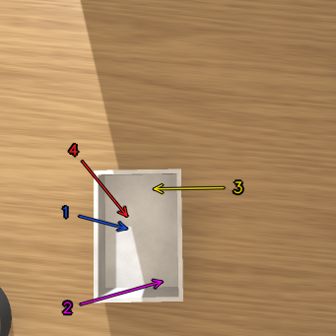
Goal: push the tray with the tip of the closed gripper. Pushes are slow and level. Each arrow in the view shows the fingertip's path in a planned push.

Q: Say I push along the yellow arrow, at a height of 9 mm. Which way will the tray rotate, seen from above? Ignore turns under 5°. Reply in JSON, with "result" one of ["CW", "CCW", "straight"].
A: {"result": "CCW"}
